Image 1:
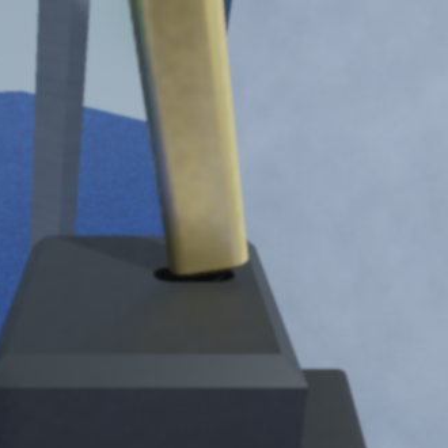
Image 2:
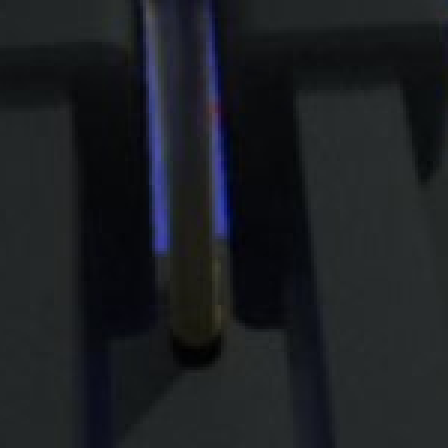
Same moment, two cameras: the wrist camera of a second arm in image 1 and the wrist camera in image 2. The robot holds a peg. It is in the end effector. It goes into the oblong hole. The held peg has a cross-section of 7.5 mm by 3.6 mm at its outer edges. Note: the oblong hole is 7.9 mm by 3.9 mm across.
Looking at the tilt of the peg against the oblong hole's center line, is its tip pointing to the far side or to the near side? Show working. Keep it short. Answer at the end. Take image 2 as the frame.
If it were straight, the peg would be seen about 33° from end-on
It's seen about 24° from end-on
Its back end leans 33 - 24 = 9° to the near side, so its tip points to the far side
Answer: far side
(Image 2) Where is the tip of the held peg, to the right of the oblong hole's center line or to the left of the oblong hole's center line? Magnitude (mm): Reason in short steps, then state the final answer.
Tip at (194, 300), oblong hole at (195, 322)
Gap along the axis ≈ 0.6 mm
Pushed straight in, it lands at (194, 305)
Its miss has a component of 0.5 px left
Scale that way ≈ 13.05 px/mm
Offset = 0.5 / 13.05 = 0.0 mm
Answer: 0.0 mm
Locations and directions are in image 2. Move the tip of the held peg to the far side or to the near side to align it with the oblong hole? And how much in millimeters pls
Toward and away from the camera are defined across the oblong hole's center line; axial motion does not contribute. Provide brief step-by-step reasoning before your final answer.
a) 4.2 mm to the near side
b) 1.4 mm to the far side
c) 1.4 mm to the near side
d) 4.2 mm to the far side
Image 2: tip at (194, 300), oblong hole at (195, 322)
Image 1: tip at (209, 268), oblong hole at (193, 274)
Let g be the gap along the axis, d the offset away from image 2's camera, and s the offset to the right in image 2
s ≈ 0.0 mm
In image 2 it looks 1.5 mm out along the axis: 0.54 g + 0.84 d = 1.5
In image 1 it looks 0.6 mm out along the axis: 0.93 g + 0.02 d - 0.37 s = 0.6
Solving: g = 0.6 mm, d = 1.4 mm
Answer: c
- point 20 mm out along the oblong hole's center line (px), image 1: (202, 42)
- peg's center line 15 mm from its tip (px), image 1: (188, 102)
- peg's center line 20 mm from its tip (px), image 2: (187, 173)
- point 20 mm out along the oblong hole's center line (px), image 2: (189, 154)
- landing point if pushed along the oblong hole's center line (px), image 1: (208, 274)
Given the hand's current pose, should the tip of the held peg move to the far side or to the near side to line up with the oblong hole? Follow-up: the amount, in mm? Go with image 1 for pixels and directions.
0.1 mm to the near side
